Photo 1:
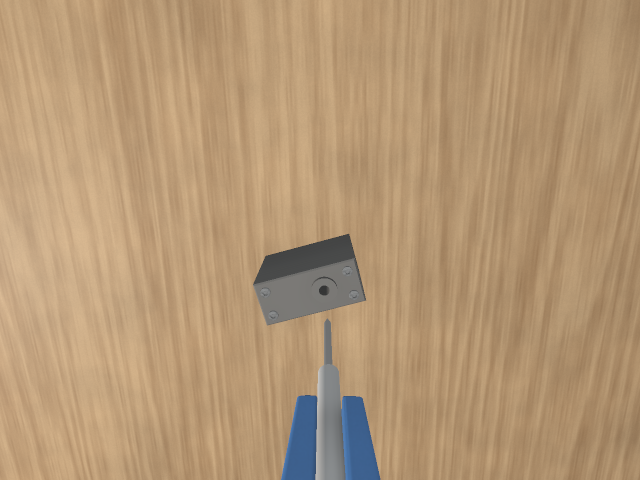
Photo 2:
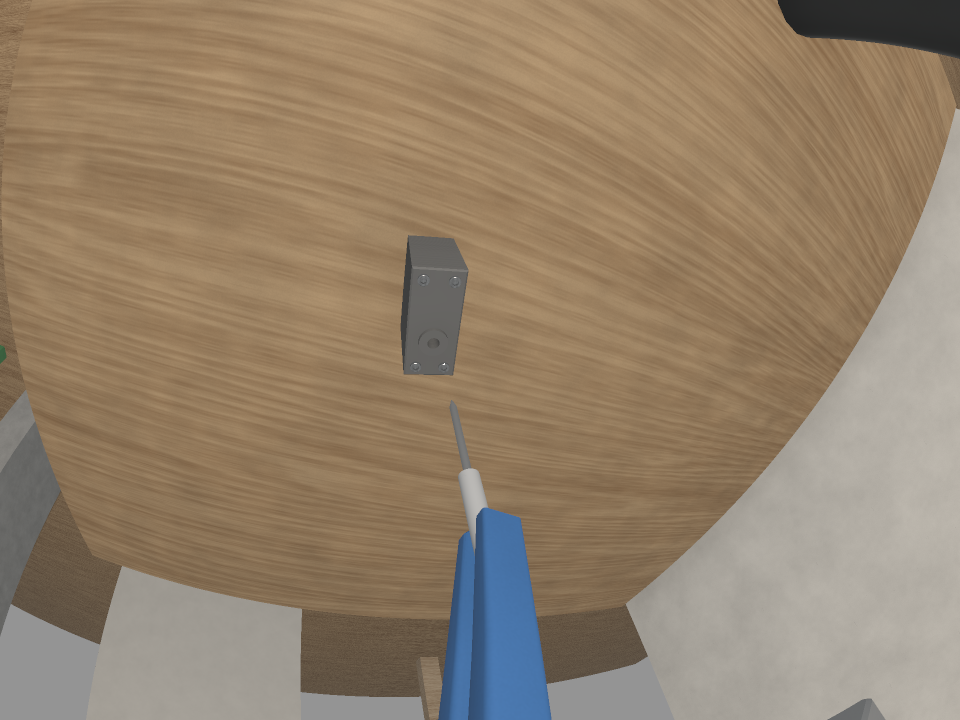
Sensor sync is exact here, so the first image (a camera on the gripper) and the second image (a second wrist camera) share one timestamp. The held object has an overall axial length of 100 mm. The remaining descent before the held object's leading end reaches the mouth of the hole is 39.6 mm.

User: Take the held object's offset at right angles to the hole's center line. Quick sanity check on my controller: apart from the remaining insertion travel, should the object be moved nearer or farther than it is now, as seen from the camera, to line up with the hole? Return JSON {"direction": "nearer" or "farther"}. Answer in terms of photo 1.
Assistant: {"direction": "farther"}
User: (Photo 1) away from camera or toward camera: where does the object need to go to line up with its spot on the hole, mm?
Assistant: away from camera, 4 mm
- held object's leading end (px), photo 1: (327,318)
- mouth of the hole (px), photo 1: (324,290)
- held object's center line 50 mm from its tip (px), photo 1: (328,393)
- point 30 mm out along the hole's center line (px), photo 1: (324,316)
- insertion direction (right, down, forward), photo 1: [0.01, -0.26, 0.96]
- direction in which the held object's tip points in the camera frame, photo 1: [0.01, -0.26, 0.96]
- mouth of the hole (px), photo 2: (433,343)
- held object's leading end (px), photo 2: (451,400)
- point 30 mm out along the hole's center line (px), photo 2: (440,381)
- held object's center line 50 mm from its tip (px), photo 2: (474,501)
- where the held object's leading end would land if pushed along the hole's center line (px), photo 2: (440,347)
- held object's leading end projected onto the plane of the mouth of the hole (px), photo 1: (326,283)
